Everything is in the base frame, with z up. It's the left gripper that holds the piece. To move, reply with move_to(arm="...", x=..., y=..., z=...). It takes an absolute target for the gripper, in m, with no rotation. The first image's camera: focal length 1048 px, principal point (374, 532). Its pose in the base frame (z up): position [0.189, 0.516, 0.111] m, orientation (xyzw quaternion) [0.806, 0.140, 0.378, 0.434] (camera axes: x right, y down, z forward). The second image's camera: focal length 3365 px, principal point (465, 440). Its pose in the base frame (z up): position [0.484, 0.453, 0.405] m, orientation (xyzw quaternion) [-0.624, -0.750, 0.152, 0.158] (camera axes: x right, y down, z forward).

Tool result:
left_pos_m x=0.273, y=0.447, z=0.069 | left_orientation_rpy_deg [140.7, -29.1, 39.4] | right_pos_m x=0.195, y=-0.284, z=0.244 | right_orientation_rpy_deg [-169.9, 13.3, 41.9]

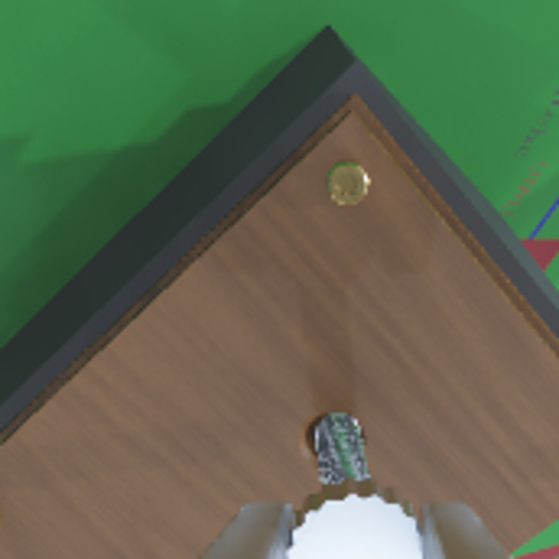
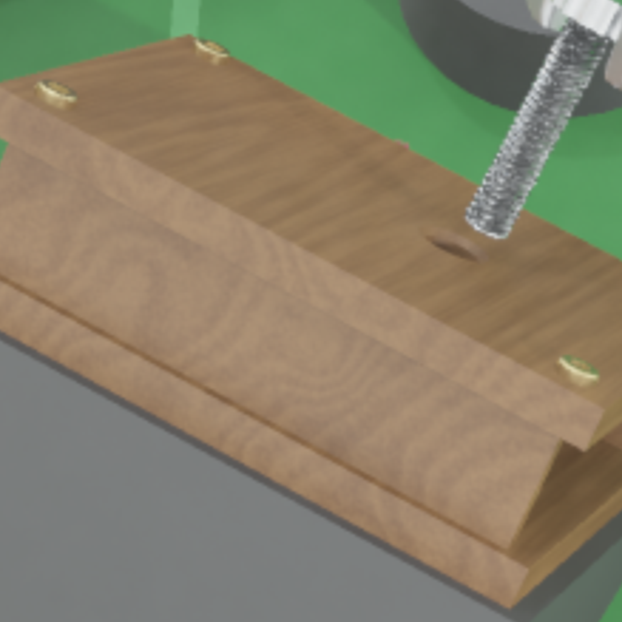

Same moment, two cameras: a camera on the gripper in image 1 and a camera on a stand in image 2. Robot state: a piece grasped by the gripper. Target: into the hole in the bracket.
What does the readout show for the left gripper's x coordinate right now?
0.273
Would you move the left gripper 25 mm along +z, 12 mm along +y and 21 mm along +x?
move_to(arm="left", x=0.294, y=0.459, z=0.094)
